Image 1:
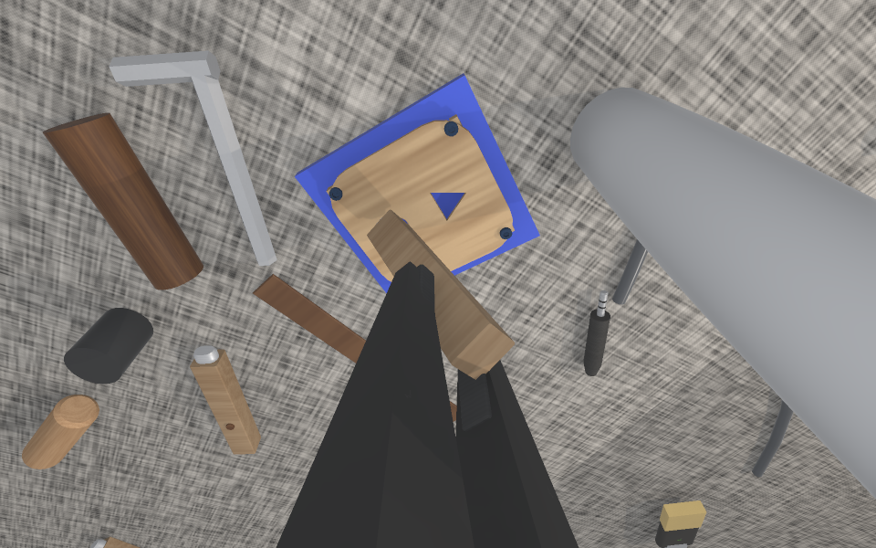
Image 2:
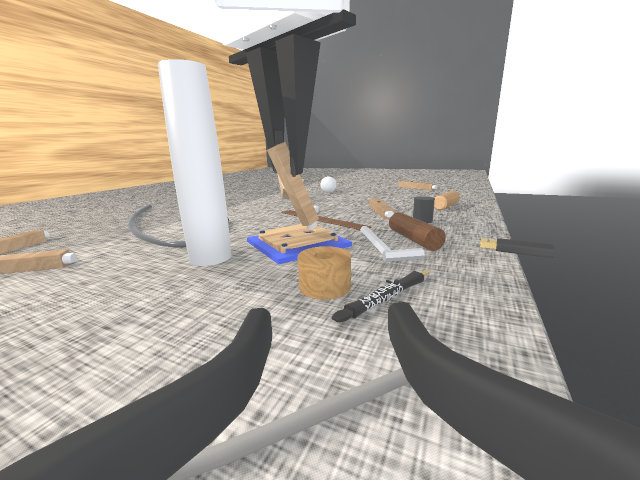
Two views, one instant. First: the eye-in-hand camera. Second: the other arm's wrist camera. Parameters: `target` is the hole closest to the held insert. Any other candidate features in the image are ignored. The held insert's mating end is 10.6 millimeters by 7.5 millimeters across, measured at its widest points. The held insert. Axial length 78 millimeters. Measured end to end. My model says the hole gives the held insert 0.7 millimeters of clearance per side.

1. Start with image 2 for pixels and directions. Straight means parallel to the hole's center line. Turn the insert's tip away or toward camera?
toward
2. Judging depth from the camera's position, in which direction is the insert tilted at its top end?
Toward the camera's position
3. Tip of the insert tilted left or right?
Right
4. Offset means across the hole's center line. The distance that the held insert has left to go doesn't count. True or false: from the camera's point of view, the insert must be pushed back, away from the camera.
True
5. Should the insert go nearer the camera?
No
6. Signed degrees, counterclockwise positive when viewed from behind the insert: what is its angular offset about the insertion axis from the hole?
+13
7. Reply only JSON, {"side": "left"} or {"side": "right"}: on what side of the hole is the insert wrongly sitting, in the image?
{"side": "right"}
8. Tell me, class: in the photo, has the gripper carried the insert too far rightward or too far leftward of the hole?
It has carried it too far rightward.
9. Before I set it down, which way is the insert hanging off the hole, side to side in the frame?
Right
